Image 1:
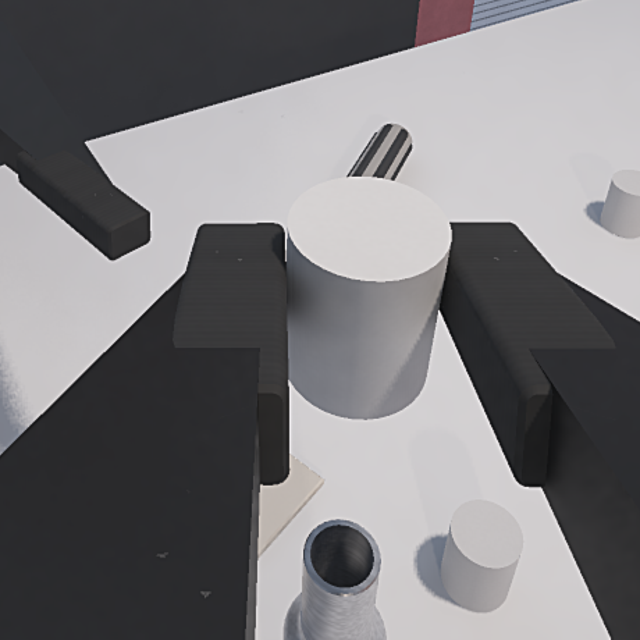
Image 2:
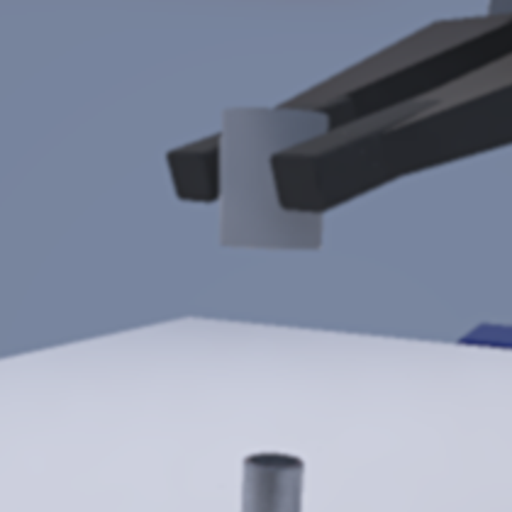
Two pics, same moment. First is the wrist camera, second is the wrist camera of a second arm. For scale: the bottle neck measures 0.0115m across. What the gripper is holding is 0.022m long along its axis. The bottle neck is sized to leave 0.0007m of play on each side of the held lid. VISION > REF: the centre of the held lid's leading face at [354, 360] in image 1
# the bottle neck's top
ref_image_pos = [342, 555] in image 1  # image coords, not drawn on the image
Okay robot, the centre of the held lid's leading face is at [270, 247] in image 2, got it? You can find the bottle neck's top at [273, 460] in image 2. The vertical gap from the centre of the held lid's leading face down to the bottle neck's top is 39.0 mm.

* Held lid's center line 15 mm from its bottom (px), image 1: [363, 271]
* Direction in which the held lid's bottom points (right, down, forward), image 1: [0.00, 0.83, 0.55]
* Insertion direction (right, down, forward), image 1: [0.02, 0.83, 0.56]
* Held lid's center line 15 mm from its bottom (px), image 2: [273, 156]
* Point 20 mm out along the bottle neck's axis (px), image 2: [279, 354]
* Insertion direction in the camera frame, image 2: [-0.06, 0.97, 0.25]
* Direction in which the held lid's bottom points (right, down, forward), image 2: [-0.05, 0.97, 0.24]
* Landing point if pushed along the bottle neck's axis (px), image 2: [260, 463]
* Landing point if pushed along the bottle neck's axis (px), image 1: [339, 533]

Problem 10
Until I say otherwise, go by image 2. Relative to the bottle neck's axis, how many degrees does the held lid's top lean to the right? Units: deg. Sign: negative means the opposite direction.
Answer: -1

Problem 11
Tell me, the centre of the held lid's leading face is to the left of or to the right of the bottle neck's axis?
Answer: Left

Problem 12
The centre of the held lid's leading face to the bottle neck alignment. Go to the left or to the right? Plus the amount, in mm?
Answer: 2.5 mm right

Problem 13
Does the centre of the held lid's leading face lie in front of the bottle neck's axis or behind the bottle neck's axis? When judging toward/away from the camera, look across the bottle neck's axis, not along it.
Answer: In front

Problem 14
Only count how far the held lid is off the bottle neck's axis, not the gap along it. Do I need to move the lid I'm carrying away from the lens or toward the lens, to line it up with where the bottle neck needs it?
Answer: I need to move it away from the lens.

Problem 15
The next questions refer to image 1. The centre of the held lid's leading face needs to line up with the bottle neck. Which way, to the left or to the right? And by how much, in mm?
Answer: 0.6 mm right

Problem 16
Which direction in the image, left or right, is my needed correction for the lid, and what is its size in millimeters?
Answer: Right, 0.6 mm
